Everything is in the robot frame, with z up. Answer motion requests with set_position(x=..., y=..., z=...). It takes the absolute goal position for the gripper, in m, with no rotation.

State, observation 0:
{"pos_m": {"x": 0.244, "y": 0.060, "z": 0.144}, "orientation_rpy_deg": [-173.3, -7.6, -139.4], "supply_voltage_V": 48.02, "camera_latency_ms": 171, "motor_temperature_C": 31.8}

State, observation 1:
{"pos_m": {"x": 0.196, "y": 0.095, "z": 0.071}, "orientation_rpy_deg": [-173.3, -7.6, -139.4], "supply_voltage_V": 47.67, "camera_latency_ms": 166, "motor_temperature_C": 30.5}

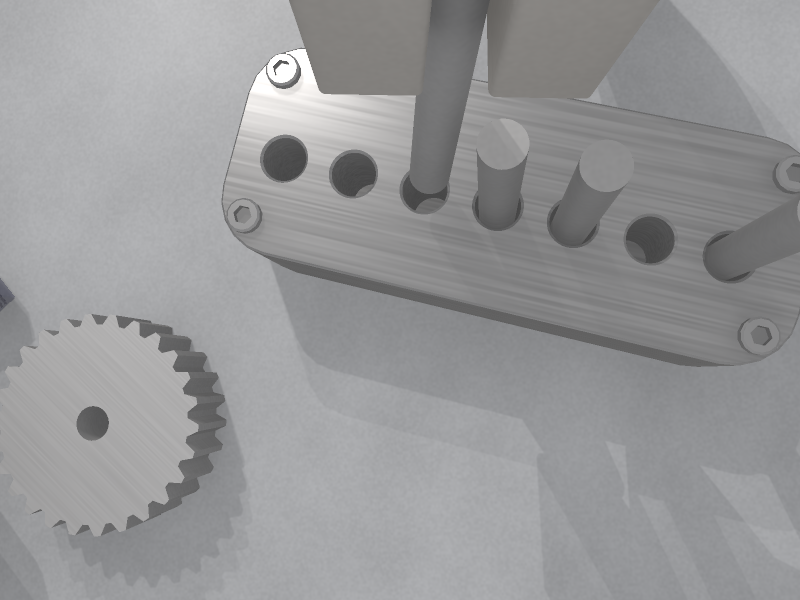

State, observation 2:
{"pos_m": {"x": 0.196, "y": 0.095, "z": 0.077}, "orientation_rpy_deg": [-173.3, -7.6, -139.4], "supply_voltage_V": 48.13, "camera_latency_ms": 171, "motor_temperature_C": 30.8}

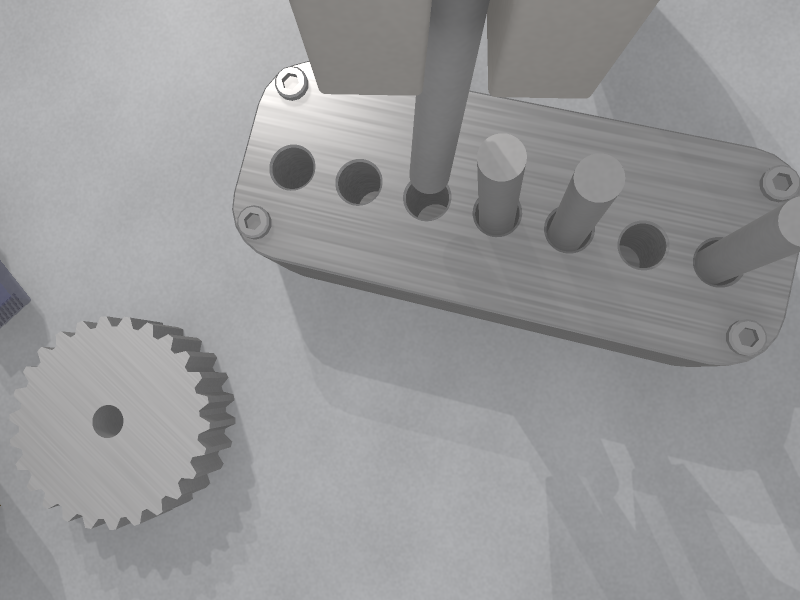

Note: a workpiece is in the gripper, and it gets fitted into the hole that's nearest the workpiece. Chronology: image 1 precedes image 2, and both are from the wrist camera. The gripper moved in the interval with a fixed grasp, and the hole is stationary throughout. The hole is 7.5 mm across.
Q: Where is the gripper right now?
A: {"x": 0.196, "y": 0.095, "z": 0.077}
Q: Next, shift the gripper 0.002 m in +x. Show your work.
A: Now at {"x": 0.196, "y": 0.095, "z": 0.077}
Move by {"x": 0.002, "y": 0.000, "z": 0.000}
x: 0.196 + 0.002 = 0.198
y: 0.095 + 0.000 = 0.095
z: 0.077 + 0.000 = 0.077
Answer: set_position(x=0.198, y=0.095, z=0.077)
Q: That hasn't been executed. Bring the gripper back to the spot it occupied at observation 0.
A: set_position(x=0.244, y=0.060, z=0.144)
